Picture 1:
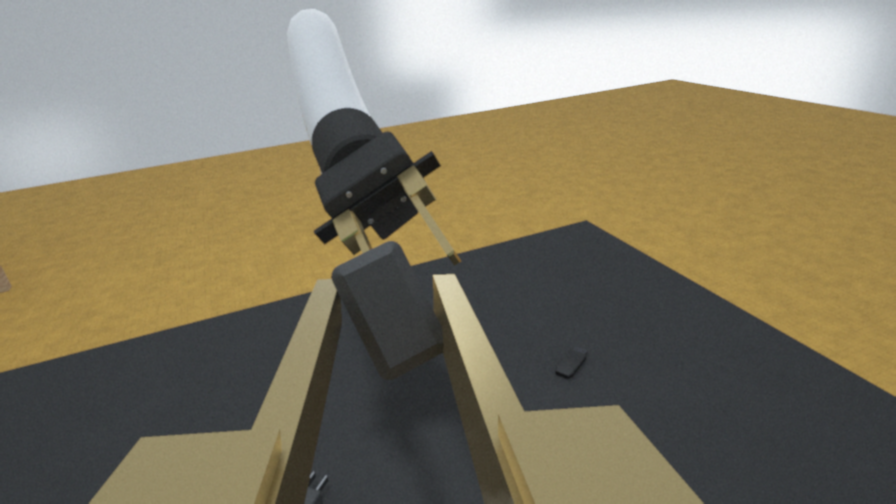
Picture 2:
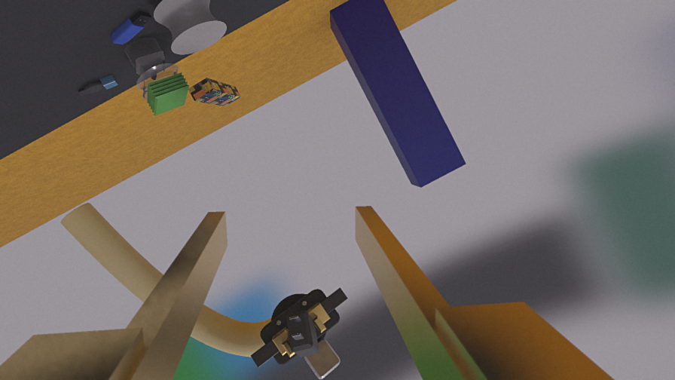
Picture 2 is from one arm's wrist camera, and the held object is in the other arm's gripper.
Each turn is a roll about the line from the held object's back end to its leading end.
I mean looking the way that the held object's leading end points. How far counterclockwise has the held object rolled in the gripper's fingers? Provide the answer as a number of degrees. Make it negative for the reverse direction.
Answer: 25
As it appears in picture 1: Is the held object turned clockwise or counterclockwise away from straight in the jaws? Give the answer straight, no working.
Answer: counterclockwise
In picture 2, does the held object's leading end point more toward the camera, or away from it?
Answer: toward
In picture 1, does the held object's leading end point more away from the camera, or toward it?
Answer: away
